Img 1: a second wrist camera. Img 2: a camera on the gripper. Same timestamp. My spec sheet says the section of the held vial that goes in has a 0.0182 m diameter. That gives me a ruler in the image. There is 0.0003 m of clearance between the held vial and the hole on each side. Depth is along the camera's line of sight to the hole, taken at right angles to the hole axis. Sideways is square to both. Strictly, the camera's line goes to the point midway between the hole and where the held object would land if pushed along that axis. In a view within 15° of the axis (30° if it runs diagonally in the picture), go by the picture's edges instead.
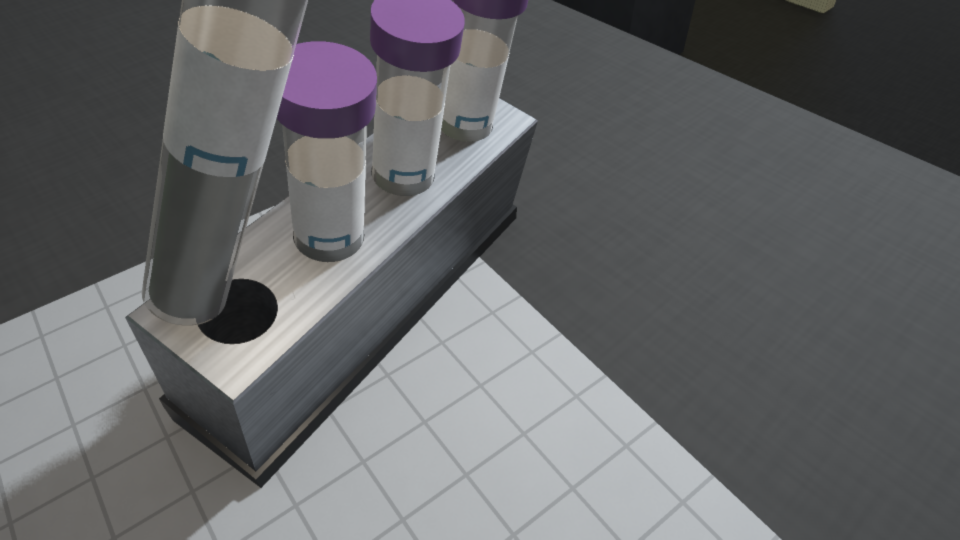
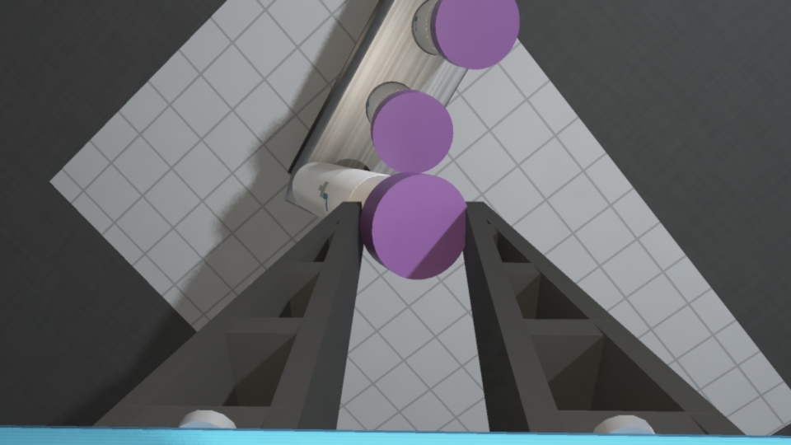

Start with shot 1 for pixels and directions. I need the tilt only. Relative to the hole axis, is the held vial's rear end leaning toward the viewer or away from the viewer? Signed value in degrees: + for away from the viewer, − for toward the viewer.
1
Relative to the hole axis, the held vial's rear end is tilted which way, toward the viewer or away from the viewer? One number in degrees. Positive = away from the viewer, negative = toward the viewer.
1
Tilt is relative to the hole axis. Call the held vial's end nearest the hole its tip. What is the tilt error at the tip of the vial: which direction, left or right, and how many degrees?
Left, 18°
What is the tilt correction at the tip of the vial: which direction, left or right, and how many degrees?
Right, 18°
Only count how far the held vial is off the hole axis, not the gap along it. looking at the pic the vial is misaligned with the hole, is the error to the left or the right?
to the left
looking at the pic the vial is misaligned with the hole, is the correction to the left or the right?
to the right
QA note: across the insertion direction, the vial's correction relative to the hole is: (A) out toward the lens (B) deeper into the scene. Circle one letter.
A
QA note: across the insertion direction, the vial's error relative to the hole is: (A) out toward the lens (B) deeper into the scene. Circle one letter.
B
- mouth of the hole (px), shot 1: (237, 310)
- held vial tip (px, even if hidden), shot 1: (184, 297)
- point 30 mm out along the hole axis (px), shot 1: (217, 230)
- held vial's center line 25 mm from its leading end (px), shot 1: (200, 222)
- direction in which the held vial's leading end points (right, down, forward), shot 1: [-0.42, 0.66, 0.63]
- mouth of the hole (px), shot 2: (348, 183)
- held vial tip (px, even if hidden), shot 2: (316, 186)
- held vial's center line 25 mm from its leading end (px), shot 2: (334, 193)
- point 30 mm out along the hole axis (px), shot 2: (352, 208)
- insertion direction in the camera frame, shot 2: [-0.12, -0.34, 0.93]
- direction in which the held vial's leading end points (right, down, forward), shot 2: [-0.37, -0.15, 0.92]
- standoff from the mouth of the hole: 2.7 mm
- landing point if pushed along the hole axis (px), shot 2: (316, 184)
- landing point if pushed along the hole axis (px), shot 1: (186, 303)
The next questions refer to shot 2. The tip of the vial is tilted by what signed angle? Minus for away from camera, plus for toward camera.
-10°
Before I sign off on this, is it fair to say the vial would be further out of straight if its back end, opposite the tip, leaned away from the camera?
No
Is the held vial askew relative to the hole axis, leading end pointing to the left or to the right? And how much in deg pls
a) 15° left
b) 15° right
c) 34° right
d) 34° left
a
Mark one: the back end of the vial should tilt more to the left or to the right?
left
